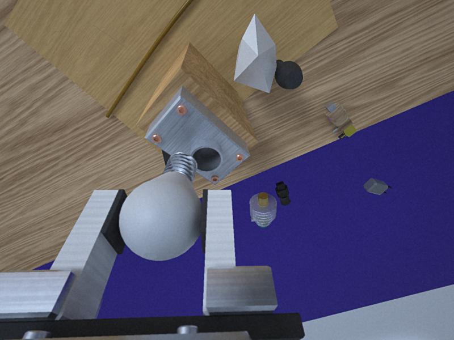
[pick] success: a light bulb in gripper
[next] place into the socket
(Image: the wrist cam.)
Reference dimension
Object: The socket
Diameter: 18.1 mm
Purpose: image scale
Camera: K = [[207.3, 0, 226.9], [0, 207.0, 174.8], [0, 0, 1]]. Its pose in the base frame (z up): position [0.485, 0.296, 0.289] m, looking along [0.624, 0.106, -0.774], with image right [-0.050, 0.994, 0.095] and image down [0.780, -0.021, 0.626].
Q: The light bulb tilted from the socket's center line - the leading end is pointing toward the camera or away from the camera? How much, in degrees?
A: Toward, 6°
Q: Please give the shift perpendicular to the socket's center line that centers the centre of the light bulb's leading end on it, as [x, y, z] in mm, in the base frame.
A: [3.3, 13.5, 0.0]
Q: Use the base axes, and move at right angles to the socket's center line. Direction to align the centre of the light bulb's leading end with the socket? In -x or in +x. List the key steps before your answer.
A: Move right ≈ 13.7 mm, along [0.08, 1.00, 0.00]
Move away from the camera ≈ 2.2 mm, along [1.00, -0.08, 0.00]
x: 13.7 × 0.08 + 2.2 × 1.0 = 3.3 mm
So: +x
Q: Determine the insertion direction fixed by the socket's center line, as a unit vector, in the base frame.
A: [0.00, 0.00, -1.00]
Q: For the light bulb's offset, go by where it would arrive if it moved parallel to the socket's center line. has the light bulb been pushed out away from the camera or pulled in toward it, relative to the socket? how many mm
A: pulled in toward the camera, 2.2 mm
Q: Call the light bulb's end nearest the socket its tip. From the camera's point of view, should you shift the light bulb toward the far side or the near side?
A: The far side
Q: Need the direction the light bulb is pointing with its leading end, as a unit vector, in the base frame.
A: [-0.09, 0.17, -0.98]
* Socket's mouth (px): (206, 159)
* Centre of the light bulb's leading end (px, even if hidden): (183, 162)
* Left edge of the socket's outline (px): (192, 159)
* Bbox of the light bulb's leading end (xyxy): [170, 152, 196, 172]
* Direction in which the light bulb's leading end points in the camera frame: [0.08, -0.69, 0.72]
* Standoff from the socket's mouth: 7.5 mm
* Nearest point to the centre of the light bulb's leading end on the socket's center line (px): (206, 167)
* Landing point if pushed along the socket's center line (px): (184, 155)
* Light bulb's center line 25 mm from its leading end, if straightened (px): (179, 192)
